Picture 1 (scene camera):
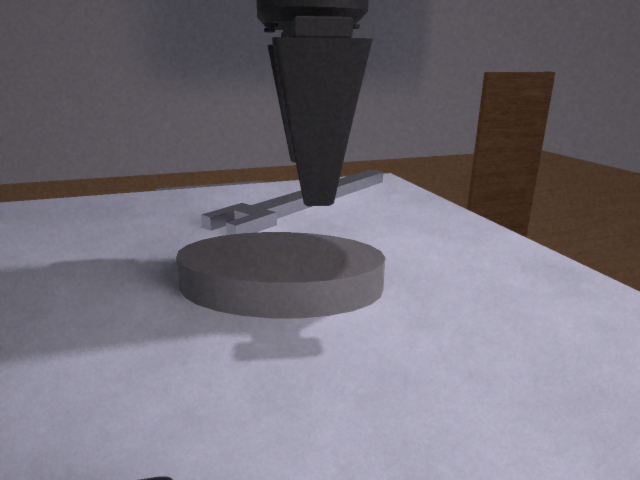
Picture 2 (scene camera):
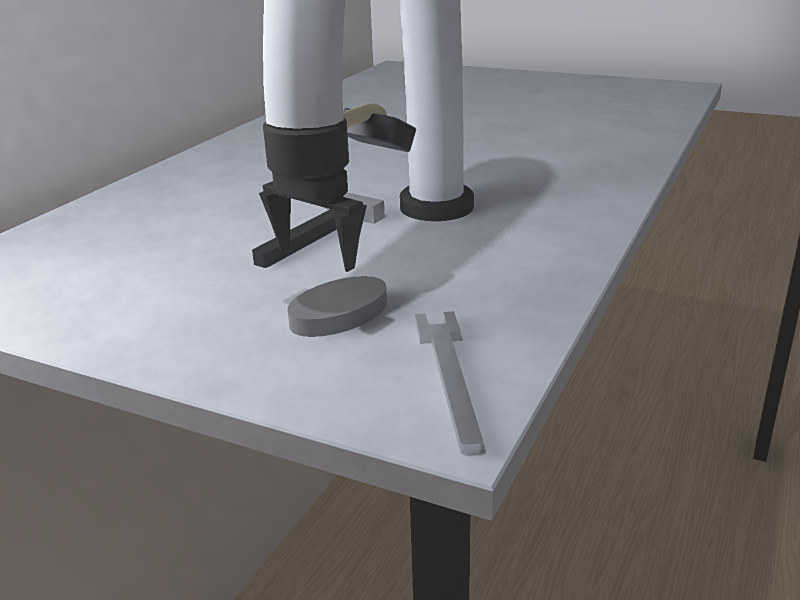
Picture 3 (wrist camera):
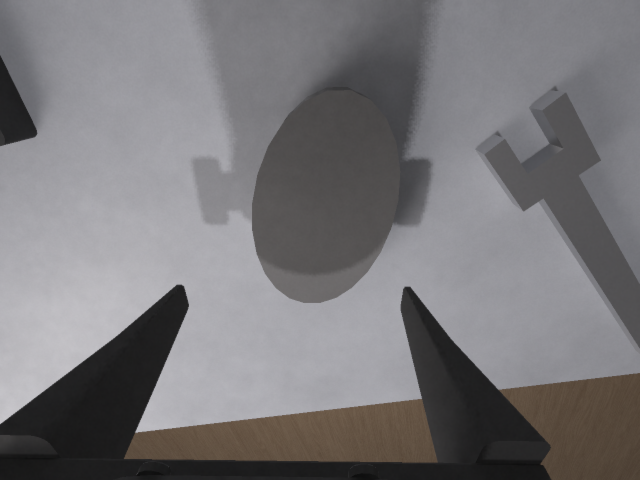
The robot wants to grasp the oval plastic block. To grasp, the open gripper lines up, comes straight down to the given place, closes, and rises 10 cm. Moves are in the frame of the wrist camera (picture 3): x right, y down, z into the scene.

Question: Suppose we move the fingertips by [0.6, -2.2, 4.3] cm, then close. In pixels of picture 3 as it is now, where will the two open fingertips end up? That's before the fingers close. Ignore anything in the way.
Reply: [235, 235] and [392, 236]

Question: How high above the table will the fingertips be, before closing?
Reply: 1.0 cm

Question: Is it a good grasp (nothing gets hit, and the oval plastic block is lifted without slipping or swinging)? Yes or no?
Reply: Yes

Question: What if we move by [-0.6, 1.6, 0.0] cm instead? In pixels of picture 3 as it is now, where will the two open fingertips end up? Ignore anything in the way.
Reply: [170, 338] and [385, 340]

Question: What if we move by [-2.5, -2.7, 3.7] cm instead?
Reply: [168, 225] and [329, 226]

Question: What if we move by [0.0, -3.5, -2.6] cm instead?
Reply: [146, 185] and [426, 187]
